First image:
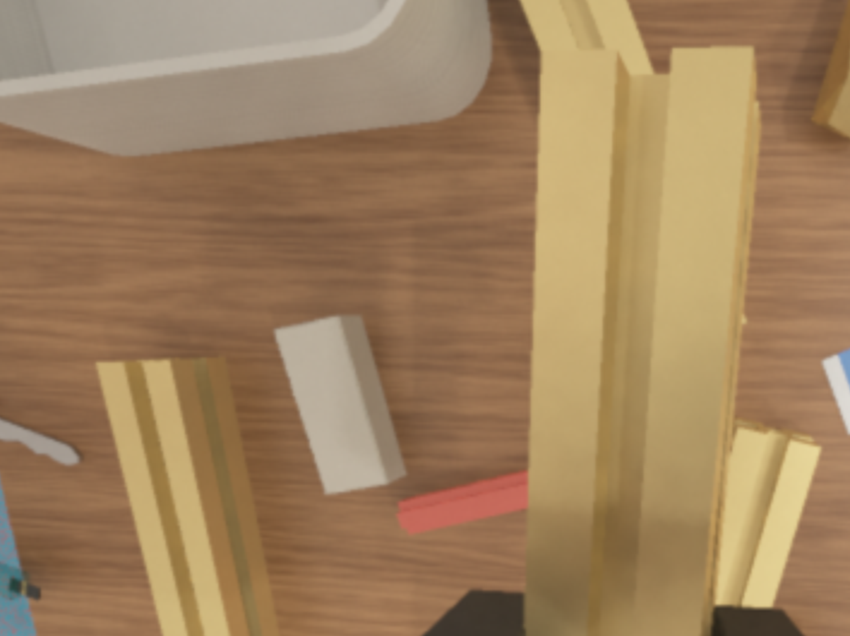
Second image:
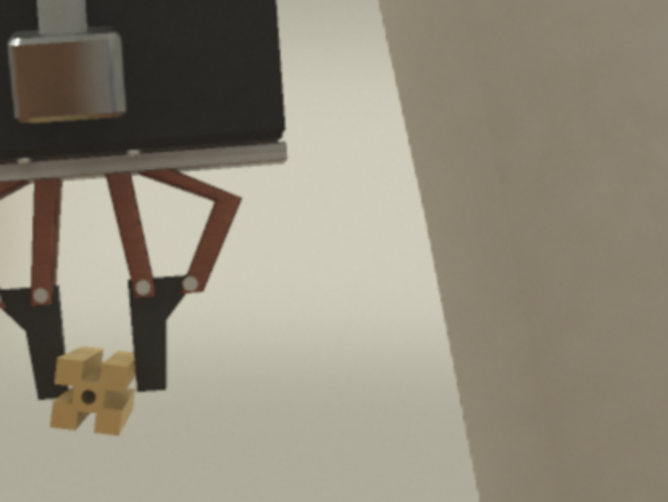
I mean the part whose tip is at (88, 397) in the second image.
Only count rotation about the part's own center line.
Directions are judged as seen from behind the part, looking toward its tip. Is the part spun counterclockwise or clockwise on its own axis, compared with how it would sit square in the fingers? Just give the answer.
counterclockwise
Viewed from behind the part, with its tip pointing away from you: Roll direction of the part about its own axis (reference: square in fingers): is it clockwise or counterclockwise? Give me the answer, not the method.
counterclockwise
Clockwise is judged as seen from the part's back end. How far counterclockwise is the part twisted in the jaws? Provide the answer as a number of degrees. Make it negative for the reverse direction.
12
